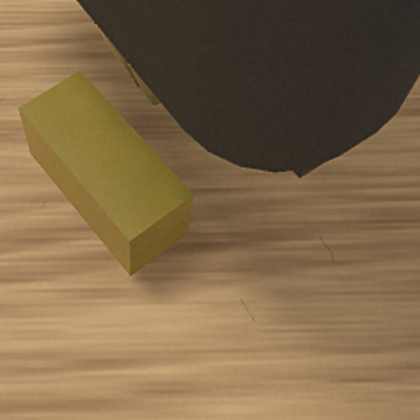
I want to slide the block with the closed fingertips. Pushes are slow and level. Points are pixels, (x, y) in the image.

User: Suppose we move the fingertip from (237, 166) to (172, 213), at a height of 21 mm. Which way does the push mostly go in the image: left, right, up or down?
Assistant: left

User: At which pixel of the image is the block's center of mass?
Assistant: (104, 172)

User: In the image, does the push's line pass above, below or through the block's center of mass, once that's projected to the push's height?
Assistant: Below it

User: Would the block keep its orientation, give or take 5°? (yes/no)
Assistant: no
